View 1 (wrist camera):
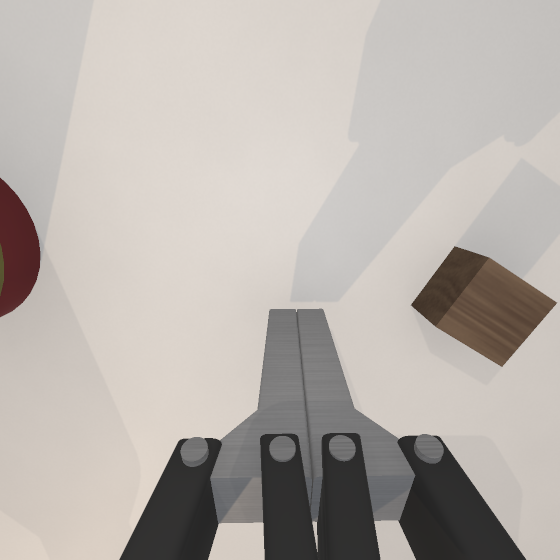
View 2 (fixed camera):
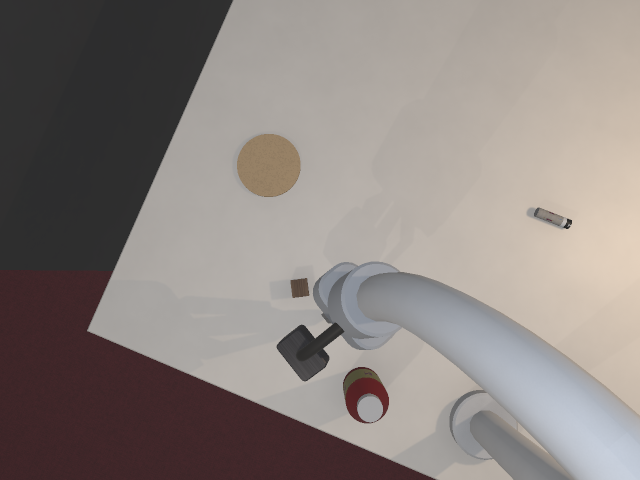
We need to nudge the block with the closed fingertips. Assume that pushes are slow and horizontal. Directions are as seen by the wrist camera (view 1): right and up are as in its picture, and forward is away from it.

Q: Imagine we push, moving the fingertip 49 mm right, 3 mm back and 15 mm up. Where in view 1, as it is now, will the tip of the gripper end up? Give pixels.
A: [462, 279]

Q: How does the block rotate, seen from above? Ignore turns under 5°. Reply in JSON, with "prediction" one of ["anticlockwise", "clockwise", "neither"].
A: {"prediction": "clockwise"}
